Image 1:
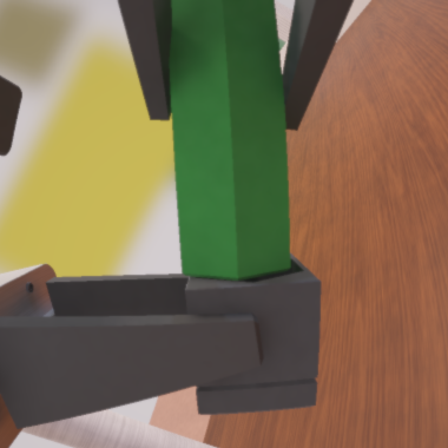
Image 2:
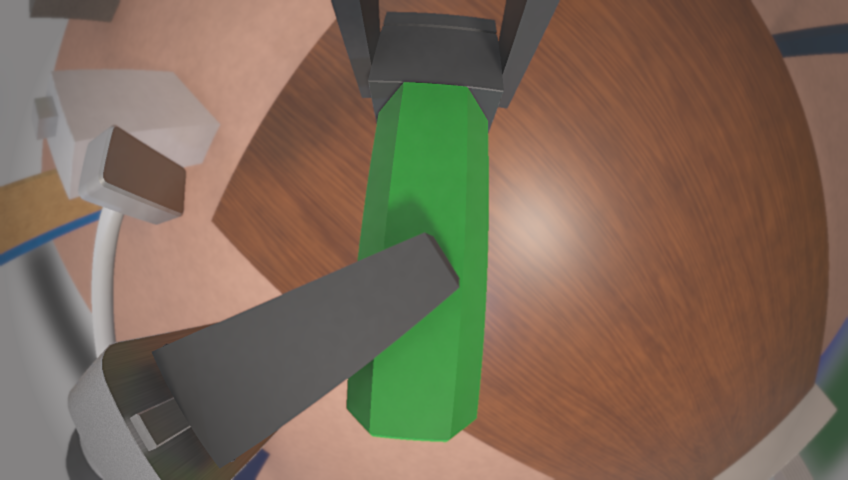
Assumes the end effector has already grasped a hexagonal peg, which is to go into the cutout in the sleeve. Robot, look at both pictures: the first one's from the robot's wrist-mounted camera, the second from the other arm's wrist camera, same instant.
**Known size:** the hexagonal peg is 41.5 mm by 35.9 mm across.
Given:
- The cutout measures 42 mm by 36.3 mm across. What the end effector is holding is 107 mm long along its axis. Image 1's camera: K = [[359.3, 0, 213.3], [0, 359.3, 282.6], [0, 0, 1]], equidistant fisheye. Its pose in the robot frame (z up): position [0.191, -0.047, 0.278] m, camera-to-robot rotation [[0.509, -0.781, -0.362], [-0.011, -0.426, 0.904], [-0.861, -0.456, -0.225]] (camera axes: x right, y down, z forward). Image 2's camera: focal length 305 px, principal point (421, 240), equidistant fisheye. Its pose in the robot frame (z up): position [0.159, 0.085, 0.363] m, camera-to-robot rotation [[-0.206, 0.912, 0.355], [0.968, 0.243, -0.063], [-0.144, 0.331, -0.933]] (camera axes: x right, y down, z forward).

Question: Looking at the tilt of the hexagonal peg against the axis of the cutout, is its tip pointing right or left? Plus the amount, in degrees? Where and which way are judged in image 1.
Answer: 1° left

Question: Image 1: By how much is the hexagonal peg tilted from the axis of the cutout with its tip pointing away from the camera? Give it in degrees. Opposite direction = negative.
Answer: 0

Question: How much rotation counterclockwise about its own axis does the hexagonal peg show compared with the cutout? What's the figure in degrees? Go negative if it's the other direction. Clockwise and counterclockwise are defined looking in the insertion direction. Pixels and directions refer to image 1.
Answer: 0

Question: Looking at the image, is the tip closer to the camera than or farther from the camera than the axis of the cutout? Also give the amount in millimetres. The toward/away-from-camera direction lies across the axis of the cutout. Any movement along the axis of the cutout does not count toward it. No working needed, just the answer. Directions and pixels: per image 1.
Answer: 0.4 mm closer
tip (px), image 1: (235, 267)
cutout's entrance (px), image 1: (247, 267)
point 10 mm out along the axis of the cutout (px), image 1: (246, 239)
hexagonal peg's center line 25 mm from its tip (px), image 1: (231, 196)
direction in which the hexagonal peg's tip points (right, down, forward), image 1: [0.05, 0.96, 0.26]
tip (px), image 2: (433, 113)
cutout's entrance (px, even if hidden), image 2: (433, 119)
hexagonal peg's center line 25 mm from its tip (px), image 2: (429, 170)
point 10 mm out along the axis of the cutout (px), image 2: (431, 139)
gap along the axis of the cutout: 0.5 mm
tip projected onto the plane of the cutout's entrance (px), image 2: (433, 112)
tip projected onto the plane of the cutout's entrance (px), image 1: (235, 268)
